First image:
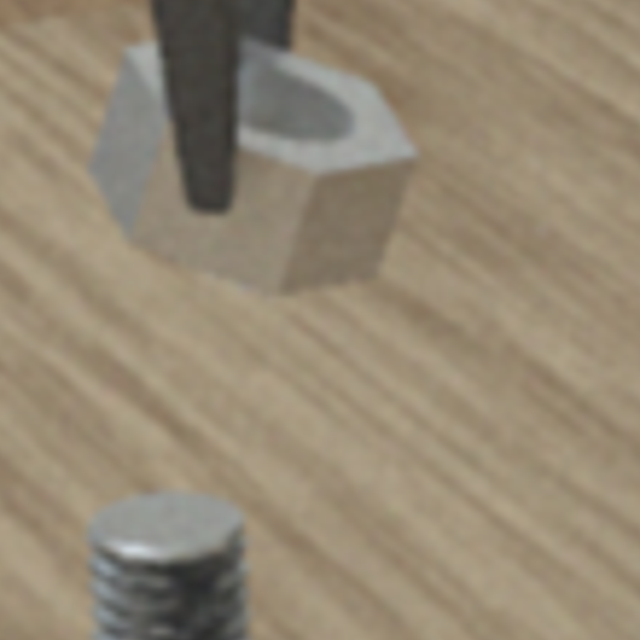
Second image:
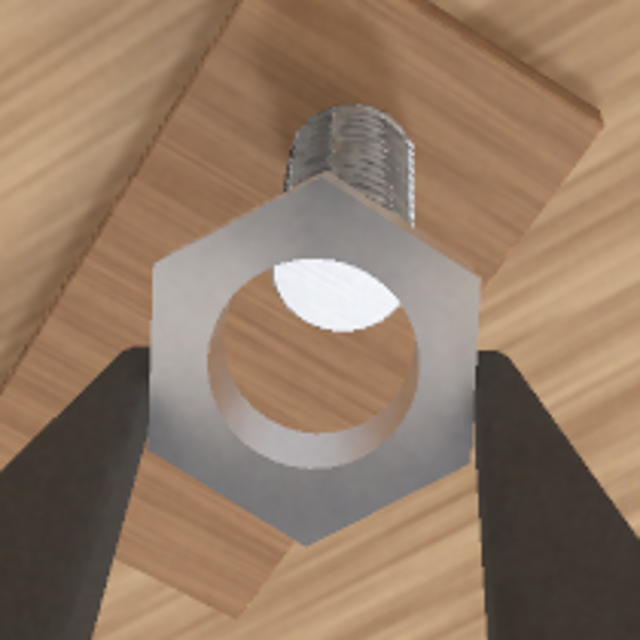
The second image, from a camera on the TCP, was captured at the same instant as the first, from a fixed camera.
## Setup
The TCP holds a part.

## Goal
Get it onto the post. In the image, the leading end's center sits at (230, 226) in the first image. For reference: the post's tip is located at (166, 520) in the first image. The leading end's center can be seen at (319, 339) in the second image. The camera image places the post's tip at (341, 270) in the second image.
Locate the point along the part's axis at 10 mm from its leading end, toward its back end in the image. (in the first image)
(260, 134)
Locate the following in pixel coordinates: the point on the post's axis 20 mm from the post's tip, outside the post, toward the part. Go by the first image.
(157, 327)
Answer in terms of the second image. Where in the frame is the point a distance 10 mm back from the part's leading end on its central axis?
(315, 357)
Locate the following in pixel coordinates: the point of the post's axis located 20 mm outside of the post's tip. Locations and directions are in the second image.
(333, 359)
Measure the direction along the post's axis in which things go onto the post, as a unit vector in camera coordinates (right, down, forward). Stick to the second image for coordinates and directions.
[0.00, -0.44, 0.90]
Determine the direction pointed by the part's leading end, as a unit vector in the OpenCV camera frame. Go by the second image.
[-0.03, -0.12, 0.99]
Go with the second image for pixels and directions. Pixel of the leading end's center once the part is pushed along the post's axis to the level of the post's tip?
(334, 205)
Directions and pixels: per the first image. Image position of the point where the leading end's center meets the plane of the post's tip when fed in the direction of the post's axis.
(243, 520)
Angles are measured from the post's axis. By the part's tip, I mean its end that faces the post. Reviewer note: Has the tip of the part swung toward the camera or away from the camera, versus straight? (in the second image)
The tip has swung 19.3° away from the camera.
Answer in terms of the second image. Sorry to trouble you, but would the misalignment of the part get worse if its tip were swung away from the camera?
Yes
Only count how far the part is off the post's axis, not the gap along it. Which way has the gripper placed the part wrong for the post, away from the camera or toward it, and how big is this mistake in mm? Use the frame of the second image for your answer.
Toward the camera, 7.3 mm.
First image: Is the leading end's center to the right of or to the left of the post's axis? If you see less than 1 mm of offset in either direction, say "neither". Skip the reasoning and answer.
Right
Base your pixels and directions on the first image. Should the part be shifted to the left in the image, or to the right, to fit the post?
It should be shifted to the left.
